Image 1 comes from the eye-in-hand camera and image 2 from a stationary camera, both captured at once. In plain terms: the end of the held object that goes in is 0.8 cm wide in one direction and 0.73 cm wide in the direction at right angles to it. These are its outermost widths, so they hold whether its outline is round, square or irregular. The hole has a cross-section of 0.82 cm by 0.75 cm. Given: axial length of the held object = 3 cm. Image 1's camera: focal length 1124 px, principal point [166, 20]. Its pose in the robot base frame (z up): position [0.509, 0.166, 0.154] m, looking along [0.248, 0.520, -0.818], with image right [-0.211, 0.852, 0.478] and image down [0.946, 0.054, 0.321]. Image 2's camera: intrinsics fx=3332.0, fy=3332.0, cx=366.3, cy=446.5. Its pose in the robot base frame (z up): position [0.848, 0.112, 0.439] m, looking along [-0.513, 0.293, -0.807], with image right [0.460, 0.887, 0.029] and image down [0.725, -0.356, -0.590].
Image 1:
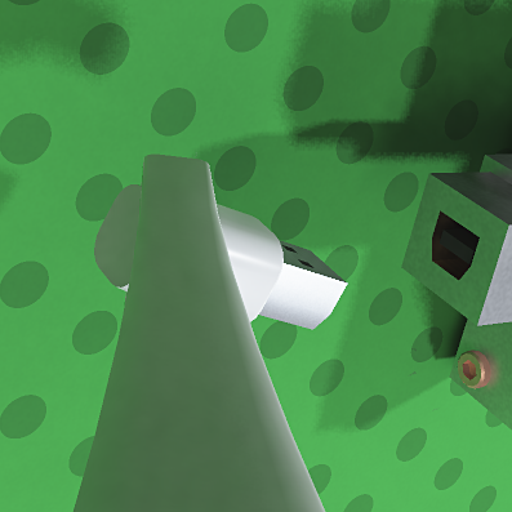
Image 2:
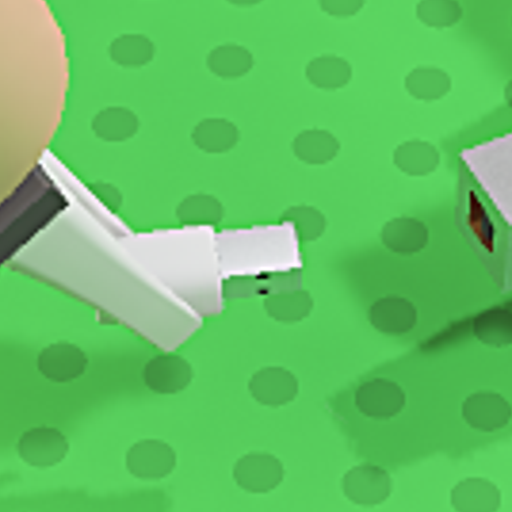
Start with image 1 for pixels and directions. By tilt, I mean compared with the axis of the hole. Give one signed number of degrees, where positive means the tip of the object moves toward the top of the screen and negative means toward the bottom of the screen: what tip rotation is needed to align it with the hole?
15

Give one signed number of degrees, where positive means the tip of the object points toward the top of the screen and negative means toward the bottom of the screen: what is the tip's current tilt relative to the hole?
-15

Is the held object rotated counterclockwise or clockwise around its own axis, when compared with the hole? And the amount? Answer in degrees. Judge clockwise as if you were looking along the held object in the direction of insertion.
Clockwise, 1°

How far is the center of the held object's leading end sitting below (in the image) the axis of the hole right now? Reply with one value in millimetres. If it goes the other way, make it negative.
4.4

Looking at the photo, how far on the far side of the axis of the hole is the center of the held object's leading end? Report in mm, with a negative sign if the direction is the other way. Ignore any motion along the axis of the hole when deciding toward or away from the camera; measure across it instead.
-7.0

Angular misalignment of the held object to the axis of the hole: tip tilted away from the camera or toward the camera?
Away
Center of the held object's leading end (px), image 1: [315, 292]
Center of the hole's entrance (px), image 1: [452, 247]
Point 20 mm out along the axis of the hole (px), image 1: [345, 254]
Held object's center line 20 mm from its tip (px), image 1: [195, 255]
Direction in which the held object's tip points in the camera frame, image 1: [0.76, 0.34, 0.56]
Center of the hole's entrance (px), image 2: [481, 223]
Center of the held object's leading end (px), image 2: [297, 259]
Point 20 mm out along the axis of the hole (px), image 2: [364, 268]
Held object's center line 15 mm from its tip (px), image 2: [196, 272]
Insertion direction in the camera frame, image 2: [0.89, -0.36, 0.29]
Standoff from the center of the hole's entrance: 31.3 mm
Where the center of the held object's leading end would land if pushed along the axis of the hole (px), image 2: [484, 188]
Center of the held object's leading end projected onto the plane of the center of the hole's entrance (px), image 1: [493, 276]

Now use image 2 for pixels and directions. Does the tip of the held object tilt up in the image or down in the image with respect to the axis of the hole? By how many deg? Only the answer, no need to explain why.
Down, 13°

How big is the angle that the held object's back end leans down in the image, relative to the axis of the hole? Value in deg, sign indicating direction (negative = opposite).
-13
